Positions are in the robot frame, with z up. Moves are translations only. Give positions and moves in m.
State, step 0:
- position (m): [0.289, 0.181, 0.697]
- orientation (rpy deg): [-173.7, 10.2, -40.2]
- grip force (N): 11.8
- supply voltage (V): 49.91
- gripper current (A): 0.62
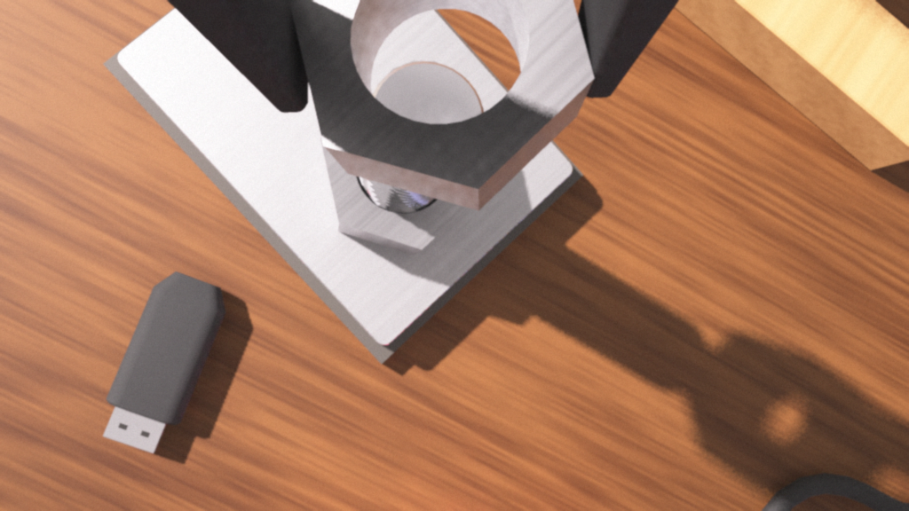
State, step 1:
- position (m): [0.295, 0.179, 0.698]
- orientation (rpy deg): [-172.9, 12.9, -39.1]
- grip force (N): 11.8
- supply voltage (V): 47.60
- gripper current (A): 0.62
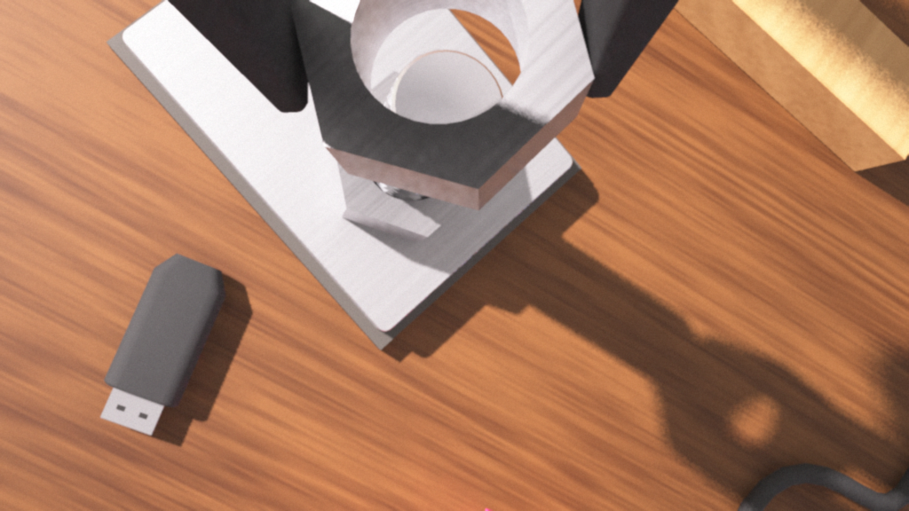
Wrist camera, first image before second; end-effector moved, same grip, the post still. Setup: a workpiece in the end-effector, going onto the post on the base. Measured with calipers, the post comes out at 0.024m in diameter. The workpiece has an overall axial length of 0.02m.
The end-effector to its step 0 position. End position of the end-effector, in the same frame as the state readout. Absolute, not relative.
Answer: [0.289, 0.181, 0.697]

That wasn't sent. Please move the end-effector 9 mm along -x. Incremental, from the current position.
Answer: [-0.009, 0.000, 0.000]
